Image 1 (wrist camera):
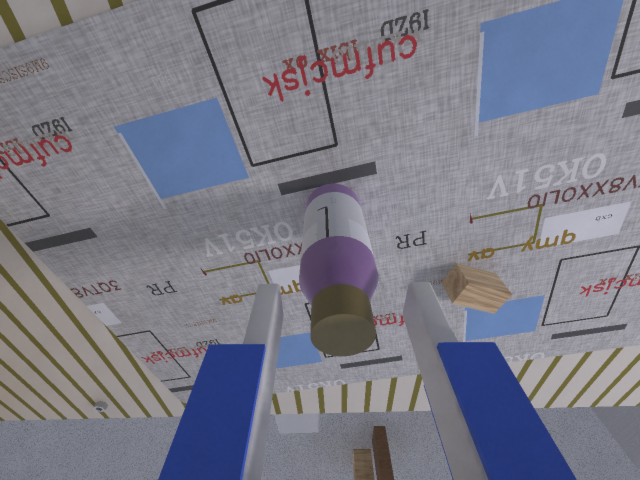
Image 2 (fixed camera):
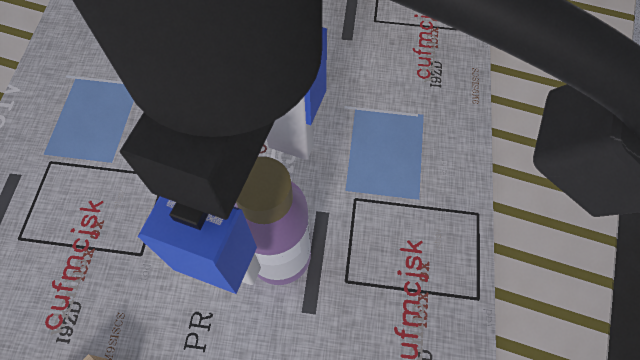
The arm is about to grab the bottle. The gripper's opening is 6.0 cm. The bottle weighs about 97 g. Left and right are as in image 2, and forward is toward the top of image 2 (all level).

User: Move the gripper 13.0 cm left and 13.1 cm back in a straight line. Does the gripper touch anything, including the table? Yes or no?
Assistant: Yes
